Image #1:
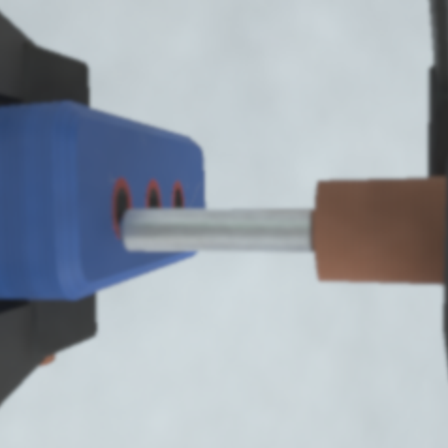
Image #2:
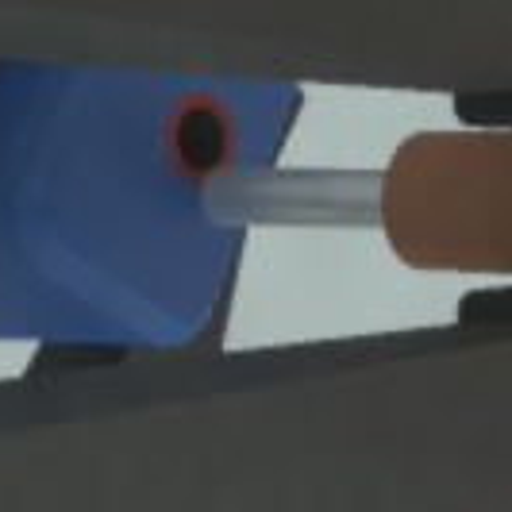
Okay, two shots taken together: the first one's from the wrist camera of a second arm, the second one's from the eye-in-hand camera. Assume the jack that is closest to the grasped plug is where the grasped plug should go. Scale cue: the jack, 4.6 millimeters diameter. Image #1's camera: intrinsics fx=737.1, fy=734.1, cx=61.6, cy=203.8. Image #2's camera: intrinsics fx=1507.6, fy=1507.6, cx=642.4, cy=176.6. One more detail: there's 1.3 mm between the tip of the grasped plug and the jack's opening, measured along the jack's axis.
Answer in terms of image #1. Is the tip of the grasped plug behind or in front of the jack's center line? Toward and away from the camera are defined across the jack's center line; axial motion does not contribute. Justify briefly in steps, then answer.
Image #1: tip at [124, 229], jack at [122, 209]
Image #2: tip at [216, 195], jack at [201, 138]
Let g be the gap along the axis, d the offset away from image #1's camera, and s the offset downward in image #1
s ≈ 2.1 mm
In image #1 it looks 0.2 mm out along the axis: 0.95 g + 0.31 d = 0.2
In image #2 it looks 4.0 mm across the axis (down is positive): -0.82 d + 0.58 s = 4.0
Solving: g = 1.3 mm, d = -3.4 mm
Answer: in front
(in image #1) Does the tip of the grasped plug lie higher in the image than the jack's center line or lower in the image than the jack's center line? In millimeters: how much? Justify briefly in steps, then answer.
Tip at [124, 229], jack at [122, 209]
Gap along the axis ≈ 1.3 mm
Pushed straight in, it lands at [111, 230]
Its miss has a component of 20.6 px toward the bottom of the picture
Scale that way ≈ 9.94 px/mm
Offset = 20.6 / 9.94 = 2.1 mm
Answer: 2.1 mm lower
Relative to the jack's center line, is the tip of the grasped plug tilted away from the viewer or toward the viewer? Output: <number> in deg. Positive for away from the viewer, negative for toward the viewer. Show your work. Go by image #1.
If it were straight, the grasped plug would be seen about 72° from end-on
It's seen about 70° from end-on
Its tail end leans 72 - 70 = 2° toward the viewer, so its tip points away from the viewer
Answer: 2
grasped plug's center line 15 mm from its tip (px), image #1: [283, 230]
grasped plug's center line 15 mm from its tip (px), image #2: [388, 199]
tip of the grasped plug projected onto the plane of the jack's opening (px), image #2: [201, 196]
